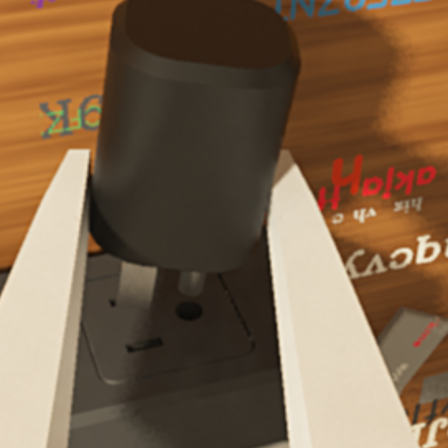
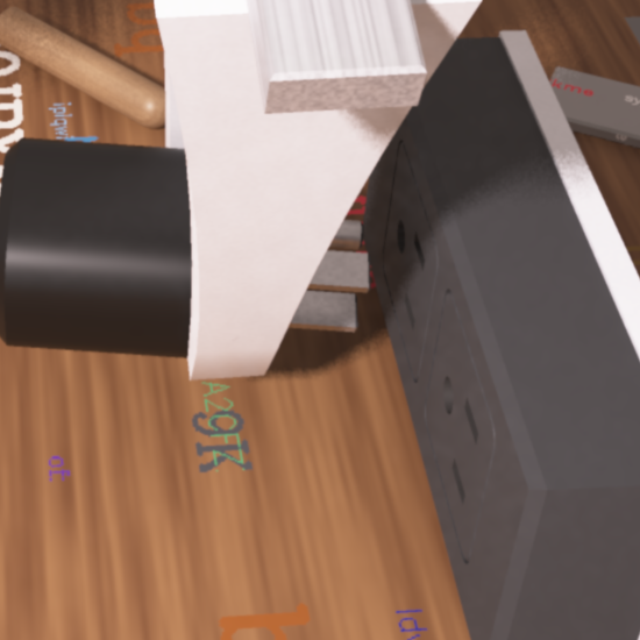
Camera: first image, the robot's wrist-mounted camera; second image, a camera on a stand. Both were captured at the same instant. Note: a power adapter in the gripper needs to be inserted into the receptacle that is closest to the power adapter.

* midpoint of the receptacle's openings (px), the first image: [160, 316]
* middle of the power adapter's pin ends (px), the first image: [160, 286]
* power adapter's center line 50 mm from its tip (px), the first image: [199, 69]
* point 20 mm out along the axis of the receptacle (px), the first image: [162, 239]
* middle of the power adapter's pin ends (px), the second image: [362, 266]
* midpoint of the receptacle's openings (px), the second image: [408, 260]
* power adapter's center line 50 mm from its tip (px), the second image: [53, 244]
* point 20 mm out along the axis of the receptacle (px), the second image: [285, 264]
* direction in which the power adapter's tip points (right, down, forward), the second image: [1.00, 0.07, 0.00]
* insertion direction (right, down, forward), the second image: [1.00, -0.03, 0.05]
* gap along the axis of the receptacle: 7.3 mm
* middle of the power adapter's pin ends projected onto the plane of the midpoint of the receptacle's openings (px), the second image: [407, 264]
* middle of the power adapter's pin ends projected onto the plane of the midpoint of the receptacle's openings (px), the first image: [159, 313]
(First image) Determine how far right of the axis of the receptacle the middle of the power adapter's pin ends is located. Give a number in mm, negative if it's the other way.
-0.2
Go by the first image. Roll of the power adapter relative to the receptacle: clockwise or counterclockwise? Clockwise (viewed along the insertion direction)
clockwise
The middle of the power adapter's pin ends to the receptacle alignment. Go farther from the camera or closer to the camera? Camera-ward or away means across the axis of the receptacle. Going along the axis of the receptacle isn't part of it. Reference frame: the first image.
closer
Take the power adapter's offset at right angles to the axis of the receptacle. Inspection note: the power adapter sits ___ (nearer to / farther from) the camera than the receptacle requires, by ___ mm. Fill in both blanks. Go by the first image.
Farther from, 0.9 mm
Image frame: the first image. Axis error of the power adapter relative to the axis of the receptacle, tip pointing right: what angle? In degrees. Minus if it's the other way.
-7
